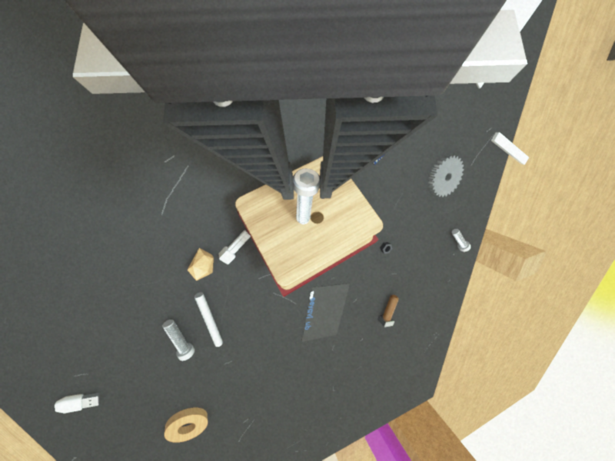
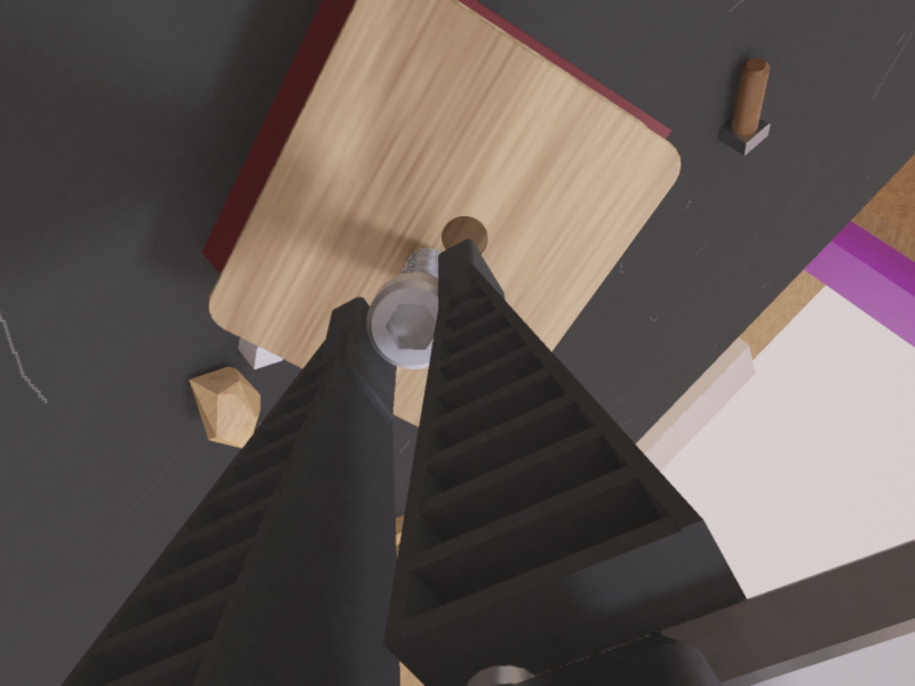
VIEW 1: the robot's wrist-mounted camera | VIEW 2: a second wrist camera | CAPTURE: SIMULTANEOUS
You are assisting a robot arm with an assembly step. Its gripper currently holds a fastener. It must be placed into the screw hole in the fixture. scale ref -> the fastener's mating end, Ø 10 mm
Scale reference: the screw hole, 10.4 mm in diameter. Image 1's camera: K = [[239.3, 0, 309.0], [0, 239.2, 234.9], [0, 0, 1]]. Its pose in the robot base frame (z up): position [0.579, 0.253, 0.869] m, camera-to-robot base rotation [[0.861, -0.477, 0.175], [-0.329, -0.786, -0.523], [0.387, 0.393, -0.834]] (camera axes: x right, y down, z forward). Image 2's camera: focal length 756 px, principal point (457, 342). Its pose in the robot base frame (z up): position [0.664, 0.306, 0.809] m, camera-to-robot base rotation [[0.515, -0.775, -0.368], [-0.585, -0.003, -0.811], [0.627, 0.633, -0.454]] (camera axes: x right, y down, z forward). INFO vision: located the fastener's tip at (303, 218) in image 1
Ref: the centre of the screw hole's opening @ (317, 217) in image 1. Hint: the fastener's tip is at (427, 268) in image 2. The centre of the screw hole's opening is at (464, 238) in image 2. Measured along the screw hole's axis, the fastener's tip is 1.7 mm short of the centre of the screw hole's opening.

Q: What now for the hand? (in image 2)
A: Tilt the fastener's rear end 8 degrees away from the viewer, pivoting on its tip. Move the fastener 8.0 mm to the right and 6.7 mm toward the viewer. Then slide it straight in.
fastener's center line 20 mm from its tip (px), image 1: (304, 203)
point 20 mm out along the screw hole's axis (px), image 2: (465, 269)
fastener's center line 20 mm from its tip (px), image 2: (422, 290)
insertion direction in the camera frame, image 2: [0.00, -0.43, 0.90]
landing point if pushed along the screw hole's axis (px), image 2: (427, 266)
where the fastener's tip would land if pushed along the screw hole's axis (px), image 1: (303, 219)
